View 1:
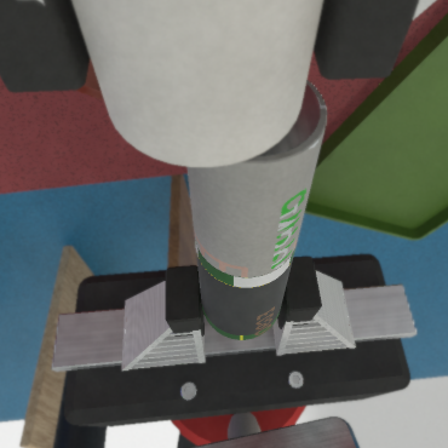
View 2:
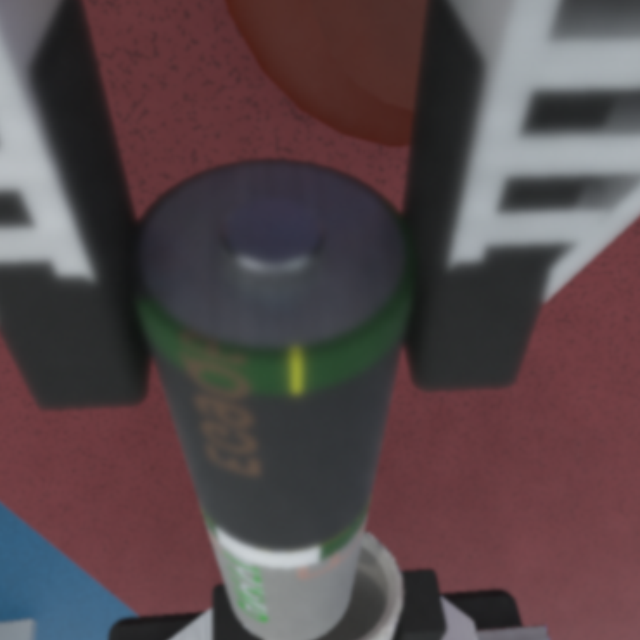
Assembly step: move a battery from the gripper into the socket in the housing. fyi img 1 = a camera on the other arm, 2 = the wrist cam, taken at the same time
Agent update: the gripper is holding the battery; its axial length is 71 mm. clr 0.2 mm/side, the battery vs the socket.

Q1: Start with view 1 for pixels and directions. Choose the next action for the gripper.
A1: Tilt the battery's rear end 4.4° to the far side, pivoting on its tip. Move the battery 6.9 mm left. Then guide it straight in.

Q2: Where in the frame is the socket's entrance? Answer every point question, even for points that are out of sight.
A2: [205, 89]

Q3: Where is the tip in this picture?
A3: [254, 105]

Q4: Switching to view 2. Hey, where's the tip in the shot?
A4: [290, 584]

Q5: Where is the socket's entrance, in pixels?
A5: [329, 585]

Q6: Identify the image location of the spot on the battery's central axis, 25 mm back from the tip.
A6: [287, 520]

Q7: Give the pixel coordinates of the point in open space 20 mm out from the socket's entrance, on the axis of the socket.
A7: [332, 529]

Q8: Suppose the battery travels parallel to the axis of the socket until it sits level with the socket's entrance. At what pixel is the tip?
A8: [290, 591]

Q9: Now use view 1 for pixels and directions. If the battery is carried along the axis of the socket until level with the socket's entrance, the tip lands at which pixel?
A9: [255, 90]
